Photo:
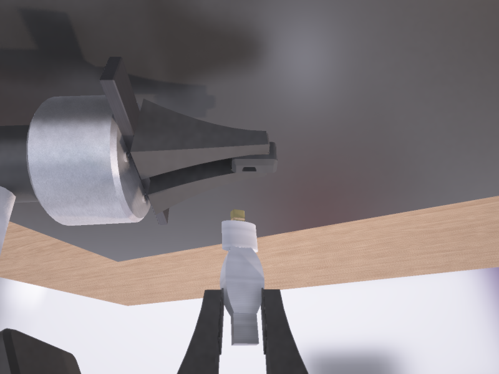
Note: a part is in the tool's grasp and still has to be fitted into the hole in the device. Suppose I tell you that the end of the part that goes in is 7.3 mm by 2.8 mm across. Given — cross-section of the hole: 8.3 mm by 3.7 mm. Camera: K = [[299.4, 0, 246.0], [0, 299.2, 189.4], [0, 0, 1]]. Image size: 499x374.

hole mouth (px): (249, 169)
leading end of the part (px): (238, 211)
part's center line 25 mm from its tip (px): (240, 257)
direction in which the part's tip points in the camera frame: [-0.06, -0.78, 0.62]
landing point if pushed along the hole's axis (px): (238, 169)
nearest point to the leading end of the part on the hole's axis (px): (250, 210)
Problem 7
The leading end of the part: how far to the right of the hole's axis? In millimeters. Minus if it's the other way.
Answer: -6
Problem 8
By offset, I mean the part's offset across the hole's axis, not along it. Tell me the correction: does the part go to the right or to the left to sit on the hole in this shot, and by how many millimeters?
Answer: To the right, 6 millimeters
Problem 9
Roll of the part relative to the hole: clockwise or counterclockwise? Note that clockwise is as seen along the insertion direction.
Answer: clockwise
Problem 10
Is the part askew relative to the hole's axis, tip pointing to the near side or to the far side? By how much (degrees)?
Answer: 0°
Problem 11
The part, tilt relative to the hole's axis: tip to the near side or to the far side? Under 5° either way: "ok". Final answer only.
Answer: ok
